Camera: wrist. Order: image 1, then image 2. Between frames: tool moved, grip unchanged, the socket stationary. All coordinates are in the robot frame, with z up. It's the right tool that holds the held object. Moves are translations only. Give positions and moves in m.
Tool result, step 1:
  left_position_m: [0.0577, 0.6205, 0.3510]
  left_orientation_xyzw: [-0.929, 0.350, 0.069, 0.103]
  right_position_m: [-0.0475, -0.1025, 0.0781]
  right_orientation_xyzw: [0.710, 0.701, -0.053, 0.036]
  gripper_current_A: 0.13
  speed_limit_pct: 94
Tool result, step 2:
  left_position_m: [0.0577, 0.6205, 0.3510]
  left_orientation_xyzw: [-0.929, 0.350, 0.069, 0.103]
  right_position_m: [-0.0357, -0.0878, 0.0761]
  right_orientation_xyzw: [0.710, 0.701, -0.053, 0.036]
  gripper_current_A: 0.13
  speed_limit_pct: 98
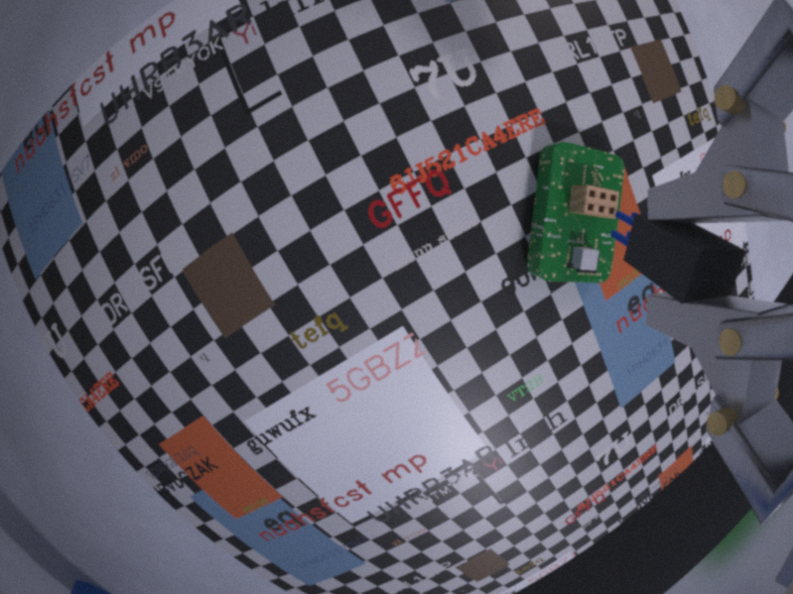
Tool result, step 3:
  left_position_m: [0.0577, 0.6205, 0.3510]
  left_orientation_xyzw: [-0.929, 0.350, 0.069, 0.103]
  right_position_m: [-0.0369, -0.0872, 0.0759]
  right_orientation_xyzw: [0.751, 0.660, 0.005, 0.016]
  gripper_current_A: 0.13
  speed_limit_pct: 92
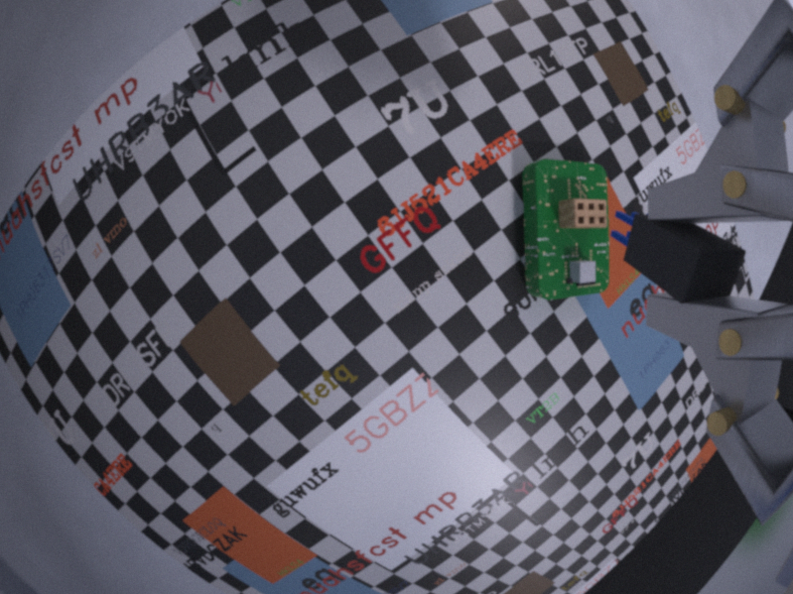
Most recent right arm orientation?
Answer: [0.751, 0.660, 0.005, 0.016]
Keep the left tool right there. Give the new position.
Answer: [0.0577, 0.6205, 0.3510]
